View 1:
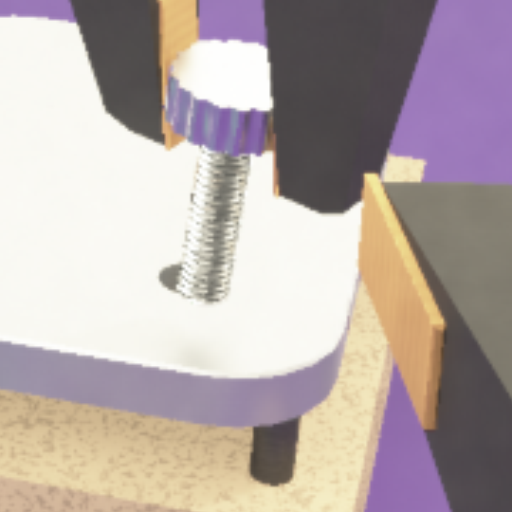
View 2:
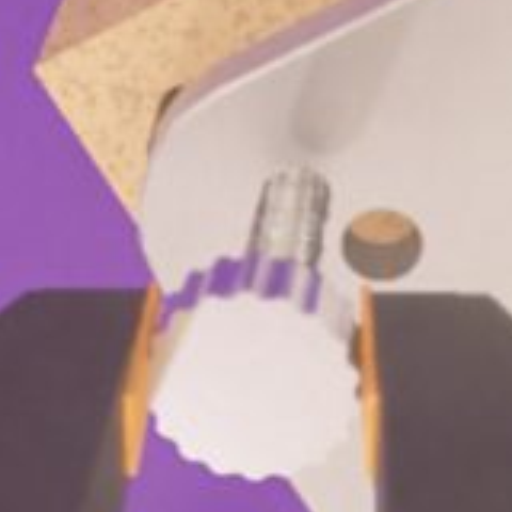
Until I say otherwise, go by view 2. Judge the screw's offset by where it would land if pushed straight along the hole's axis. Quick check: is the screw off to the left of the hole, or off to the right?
It's off to the left.

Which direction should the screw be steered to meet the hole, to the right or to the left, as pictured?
It should be steered to the right.

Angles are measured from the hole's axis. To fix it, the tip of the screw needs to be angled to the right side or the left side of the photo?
It needs to be angled to the left side.

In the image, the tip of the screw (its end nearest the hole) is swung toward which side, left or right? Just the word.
right

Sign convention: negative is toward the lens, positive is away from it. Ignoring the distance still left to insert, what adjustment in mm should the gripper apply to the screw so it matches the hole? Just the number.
6.1

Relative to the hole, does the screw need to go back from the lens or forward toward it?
Back from the lens, 6.1 mm.

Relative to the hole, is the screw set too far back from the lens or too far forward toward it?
Too far forward toward the lens, 6.1 mm.
